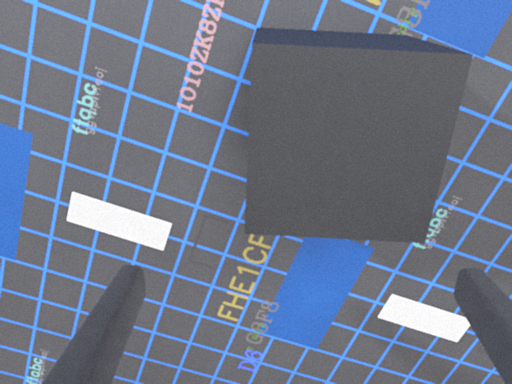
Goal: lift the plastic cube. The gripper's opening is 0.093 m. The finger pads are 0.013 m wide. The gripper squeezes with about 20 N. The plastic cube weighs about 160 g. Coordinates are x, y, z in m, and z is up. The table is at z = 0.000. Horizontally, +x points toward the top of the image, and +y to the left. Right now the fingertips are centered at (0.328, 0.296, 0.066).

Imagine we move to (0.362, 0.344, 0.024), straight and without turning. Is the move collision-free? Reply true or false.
false
